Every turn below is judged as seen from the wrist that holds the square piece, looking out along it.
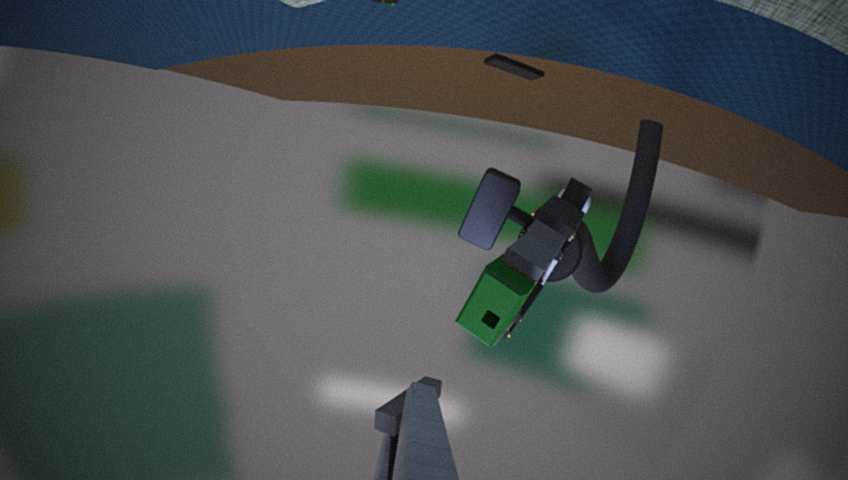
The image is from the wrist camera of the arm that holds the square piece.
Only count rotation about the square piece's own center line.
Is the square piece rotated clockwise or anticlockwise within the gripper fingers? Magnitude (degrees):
27.0 degrees anticlockwise

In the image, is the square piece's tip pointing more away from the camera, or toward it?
Away

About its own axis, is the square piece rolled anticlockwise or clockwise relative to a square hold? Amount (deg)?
27.0 degrees anticlockwise
